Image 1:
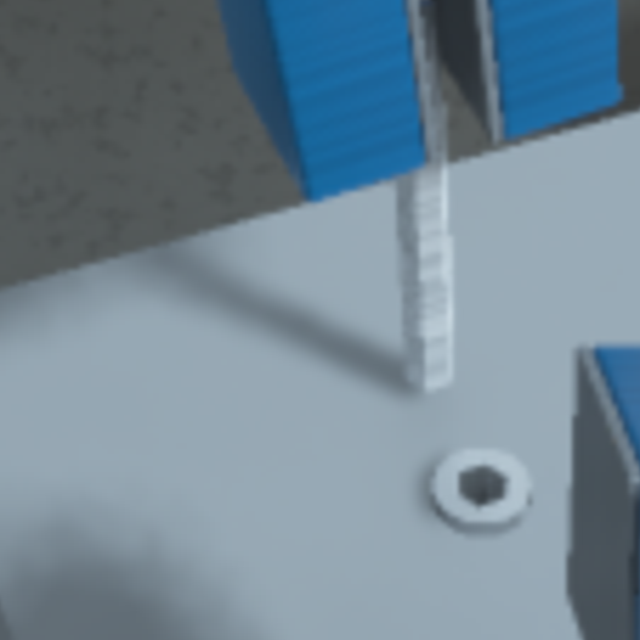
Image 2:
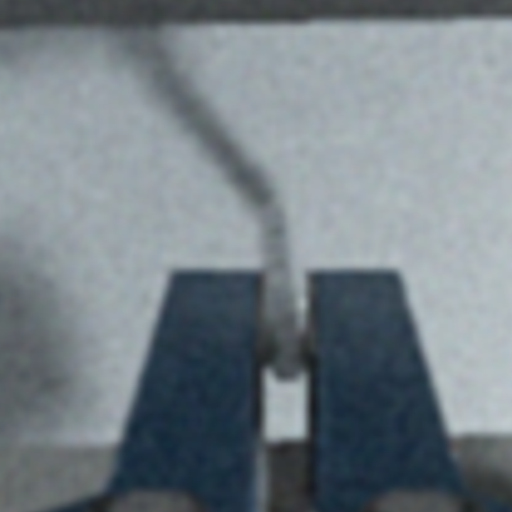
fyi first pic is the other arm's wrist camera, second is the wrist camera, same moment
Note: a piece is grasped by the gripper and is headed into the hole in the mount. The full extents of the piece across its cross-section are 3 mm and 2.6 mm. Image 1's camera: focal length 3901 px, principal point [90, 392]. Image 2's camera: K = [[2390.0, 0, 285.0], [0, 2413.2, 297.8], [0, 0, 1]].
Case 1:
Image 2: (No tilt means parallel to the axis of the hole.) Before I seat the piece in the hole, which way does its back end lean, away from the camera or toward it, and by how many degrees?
Toward the camera, by 2 degrees.
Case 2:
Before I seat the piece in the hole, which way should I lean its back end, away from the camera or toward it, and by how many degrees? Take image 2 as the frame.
Away from the camera, by 2 degrees.
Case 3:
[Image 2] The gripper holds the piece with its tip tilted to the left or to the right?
The tip is tilted to the right.
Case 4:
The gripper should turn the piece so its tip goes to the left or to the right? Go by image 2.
So the tip goes to the left.
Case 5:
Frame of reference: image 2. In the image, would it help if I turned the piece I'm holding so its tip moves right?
No
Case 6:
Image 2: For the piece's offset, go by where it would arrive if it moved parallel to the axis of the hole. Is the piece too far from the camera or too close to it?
Too close to the camera, by 8.6 mm.
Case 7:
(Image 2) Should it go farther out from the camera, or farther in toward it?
Farther out from the camera, 8.6 mm.
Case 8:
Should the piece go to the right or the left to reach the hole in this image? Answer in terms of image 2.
The left
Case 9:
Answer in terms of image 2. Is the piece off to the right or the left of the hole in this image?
The right
